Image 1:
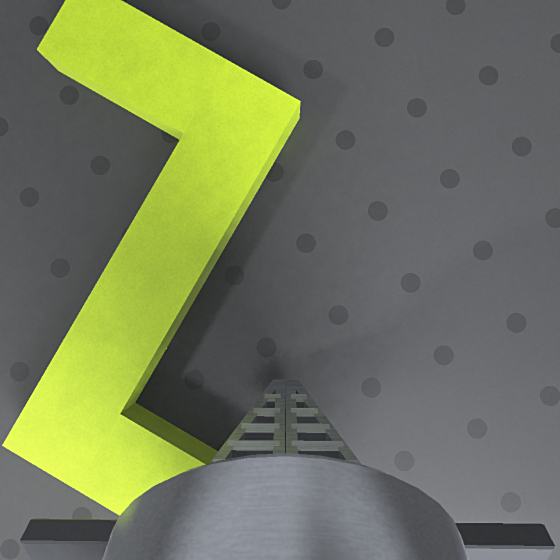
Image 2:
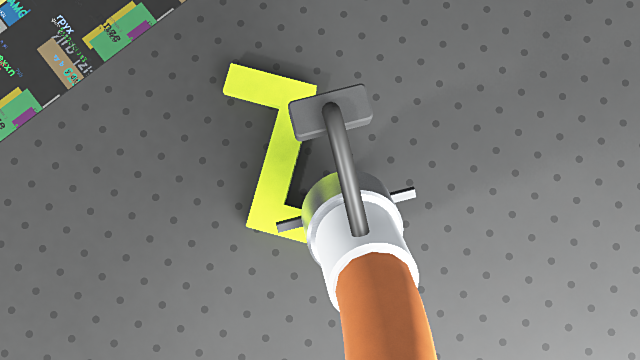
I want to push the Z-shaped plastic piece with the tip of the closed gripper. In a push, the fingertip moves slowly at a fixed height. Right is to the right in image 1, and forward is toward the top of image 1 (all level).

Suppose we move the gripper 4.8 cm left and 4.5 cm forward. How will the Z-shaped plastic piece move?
It slides along with almost no turn.

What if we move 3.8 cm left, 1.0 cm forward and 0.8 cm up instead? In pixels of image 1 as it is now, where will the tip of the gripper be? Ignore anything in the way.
(166, 371)
